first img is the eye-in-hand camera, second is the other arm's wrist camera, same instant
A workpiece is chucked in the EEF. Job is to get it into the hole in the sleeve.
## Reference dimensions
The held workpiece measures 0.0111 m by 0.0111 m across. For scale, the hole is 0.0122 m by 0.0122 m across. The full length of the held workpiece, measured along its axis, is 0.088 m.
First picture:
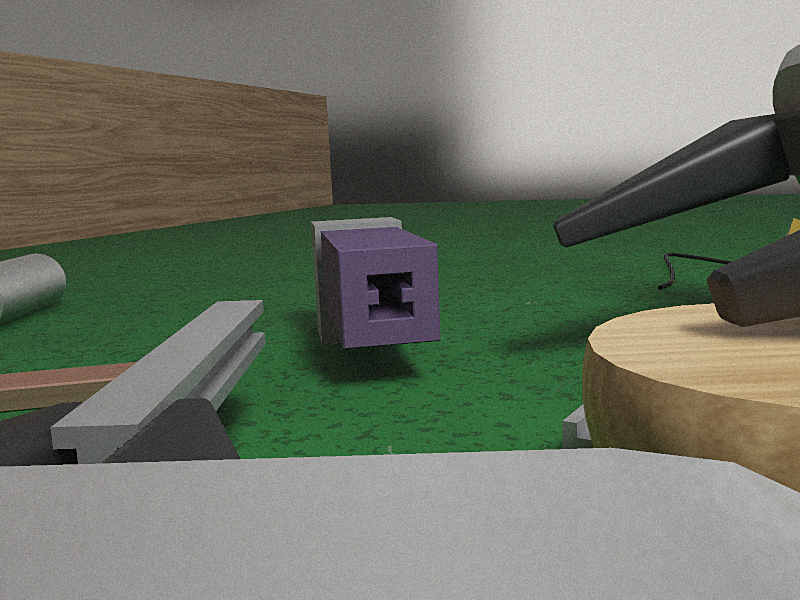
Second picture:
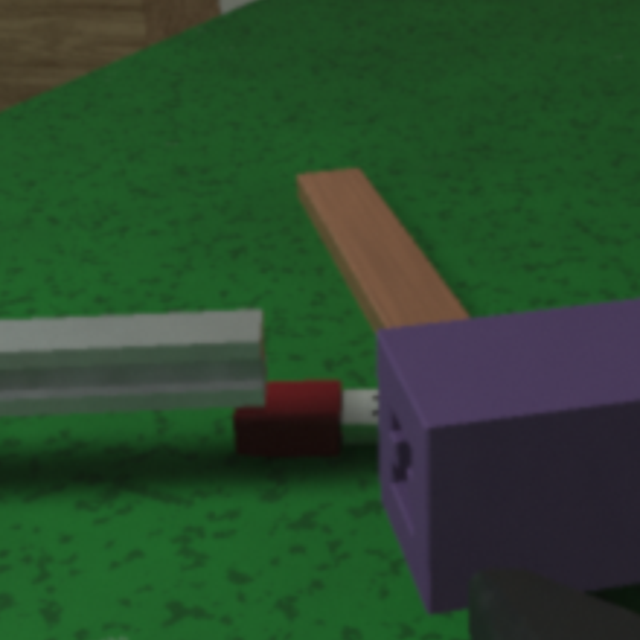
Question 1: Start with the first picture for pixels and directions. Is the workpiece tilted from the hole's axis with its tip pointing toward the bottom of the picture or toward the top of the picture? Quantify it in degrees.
0°
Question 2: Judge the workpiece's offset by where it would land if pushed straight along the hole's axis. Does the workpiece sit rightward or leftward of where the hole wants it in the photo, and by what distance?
Leftward, 39.1 mm
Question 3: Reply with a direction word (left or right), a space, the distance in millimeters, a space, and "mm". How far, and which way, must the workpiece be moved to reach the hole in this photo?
right 39.1 mm
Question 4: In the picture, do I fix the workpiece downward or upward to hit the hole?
Fix it upward in the picture.
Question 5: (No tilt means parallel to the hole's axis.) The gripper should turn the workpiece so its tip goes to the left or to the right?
So the tip goes to the left.
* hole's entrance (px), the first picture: [390, 296]
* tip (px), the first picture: [241, 322]
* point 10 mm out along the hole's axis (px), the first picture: [396, 303]
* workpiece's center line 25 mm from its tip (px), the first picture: [217, 347]
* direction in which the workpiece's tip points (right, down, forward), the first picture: [0.00, -0.17, 0.98]
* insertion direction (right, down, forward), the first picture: [-0.17, -0.16, 0.97]
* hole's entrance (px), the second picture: [400, 468]
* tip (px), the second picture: [263, 357]
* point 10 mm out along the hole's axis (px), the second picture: [323, 478]
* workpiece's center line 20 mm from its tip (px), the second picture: [134, 362]
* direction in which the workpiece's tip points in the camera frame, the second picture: [1.00, -0.04, 0.00]
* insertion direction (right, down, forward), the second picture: [0.98, -0.13, 0.15]
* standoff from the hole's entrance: 12.6 mm
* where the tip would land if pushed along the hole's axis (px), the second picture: [343, 347]
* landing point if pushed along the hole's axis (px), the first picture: [243, 313]
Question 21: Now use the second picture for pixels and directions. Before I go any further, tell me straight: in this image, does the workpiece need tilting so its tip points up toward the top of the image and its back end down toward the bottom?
Yes
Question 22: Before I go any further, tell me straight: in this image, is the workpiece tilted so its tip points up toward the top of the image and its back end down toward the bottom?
No
